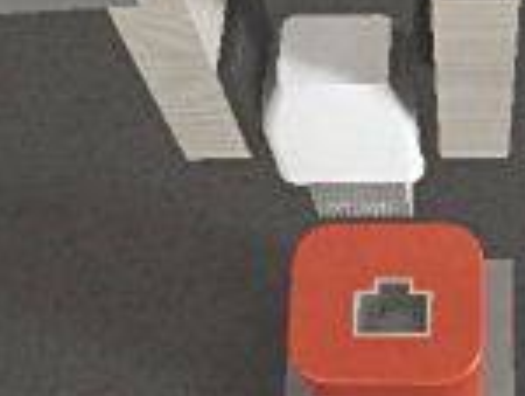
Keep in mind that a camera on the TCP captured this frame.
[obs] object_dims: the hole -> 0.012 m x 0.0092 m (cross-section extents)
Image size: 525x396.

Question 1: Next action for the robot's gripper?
It's lined up and straight, so guide it straight in.
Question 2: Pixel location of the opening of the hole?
[392, 313]
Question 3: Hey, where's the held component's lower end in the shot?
[365, 192]
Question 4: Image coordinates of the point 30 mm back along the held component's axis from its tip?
[338, 68]
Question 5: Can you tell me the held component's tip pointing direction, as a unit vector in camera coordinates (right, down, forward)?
[0.00, 0.40, 0.92]
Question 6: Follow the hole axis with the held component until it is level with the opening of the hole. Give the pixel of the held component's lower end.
[393, 313]
